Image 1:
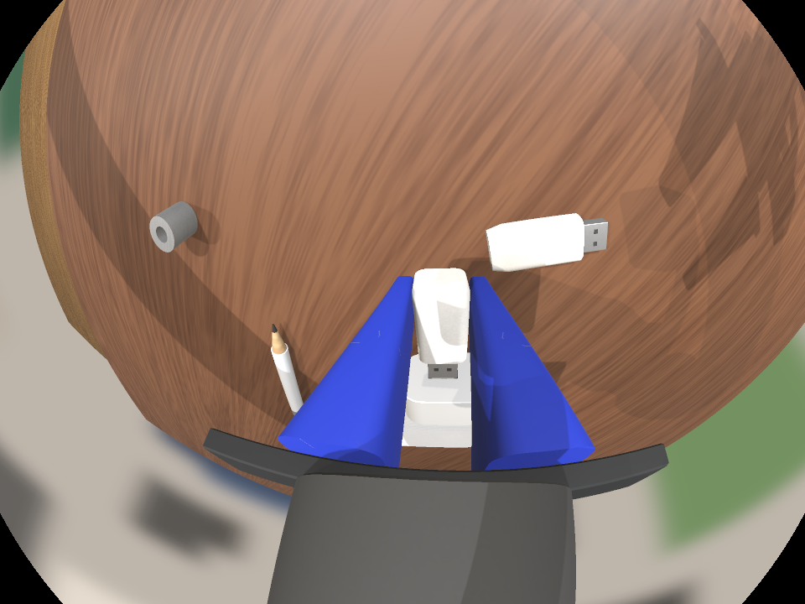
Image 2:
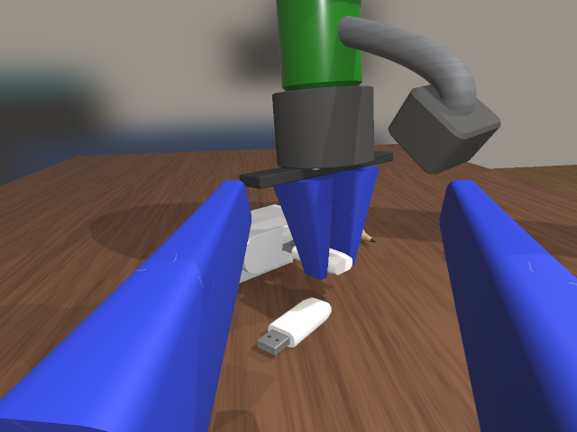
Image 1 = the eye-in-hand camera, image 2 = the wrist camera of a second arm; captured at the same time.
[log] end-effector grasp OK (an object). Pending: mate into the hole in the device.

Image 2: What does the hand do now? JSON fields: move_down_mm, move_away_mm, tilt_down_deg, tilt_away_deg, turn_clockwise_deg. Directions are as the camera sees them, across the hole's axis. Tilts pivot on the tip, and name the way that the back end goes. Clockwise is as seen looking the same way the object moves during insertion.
{"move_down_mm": 0.0, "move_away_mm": 0.0, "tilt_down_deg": 0, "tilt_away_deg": 0, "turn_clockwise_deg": 0}
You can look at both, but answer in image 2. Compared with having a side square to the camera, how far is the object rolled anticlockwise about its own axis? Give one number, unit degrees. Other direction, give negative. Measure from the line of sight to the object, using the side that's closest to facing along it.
31
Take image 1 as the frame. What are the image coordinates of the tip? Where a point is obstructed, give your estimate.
(443, 373)
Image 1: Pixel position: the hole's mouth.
(443, 374)
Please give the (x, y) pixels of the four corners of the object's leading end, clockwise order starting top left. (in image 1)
(429, 369), (457, 369), (457, 378), (428, 378)
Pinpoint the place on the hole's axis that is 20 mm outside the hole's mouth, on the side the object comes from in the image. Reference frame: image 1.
(442, 341)
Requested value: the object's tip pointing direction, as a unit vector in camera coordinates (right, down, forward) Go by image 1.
[0.11, 0.79, 0.60]
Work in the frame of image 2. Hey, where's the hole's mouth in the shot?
(289, 244)
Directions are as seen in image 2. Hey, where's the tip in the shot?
(289, 244)
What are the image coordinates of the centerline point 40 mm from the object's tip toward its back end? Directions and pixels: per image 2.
(332, 261)
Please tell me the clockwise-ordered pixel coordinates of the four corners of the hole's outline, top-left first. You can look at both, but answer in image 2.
(282, 243), (295, 239), (295, 245), (282, 250)
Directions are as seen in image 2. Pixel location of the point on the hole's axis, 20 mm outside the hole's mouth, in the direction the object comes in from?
(309, 252)
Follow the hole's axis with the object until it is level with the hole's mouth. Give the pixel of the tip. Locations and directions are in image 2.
(289, 244)
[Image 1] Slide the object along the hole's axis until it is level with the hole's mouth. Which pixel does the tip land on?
(443, 374)
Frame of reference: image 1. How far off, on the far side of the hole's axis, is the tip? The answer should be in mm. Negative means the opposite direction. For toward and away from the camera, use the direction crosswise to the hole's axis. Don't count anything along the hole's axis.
0.0
